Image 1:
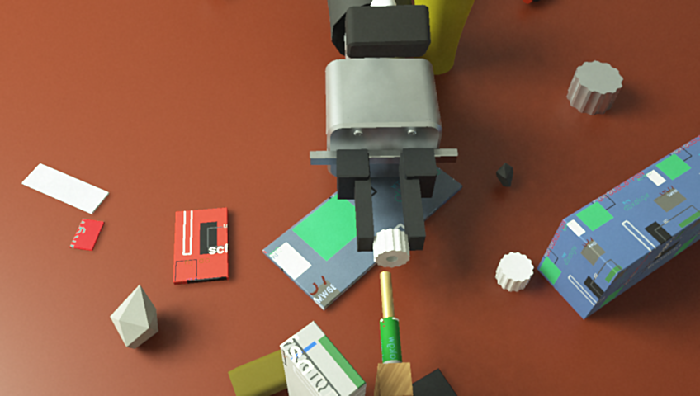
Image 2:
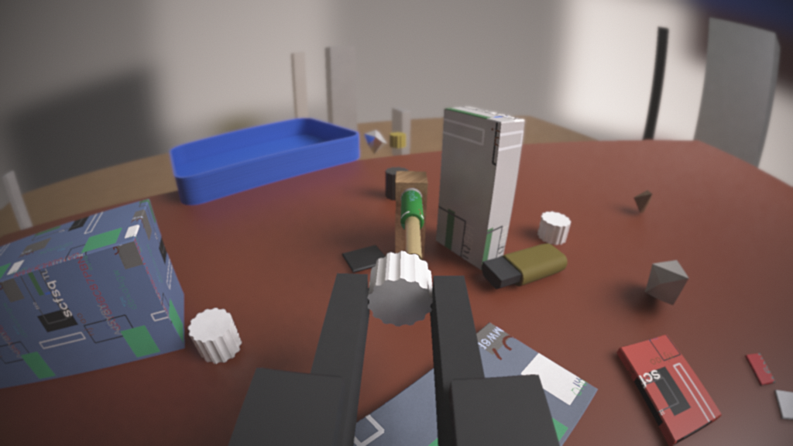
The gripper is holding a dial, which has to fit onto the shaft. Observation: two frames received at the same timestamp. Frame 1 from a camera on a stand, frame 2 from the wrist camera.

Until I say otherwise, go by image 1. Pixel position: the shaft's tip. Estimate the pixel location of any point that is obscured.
[385, 274]
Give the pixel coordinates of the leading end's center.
[392, 258]
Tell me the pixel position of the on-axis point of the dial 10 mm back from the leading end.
[390, 244]
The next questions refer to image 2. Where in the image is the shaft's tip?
[413, 260]
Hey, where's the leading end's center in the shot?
[400, 276]
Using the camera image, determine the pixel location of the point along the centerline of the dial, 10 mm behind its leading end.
[400, 294]
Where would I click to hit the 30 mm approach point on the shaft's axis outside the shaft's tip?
[414, 316]
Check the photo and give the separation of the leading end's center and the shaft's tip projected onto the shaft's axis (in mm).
10.1 mm
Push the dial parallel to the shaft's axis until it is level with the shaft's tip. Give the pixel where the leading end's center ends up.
[401, 259]
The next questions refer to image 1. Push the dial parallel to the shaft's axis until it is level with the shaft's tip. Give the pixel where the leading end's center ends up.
[393, 273]
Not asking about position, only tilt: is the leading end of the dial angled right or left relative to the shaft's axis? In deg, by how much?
0°
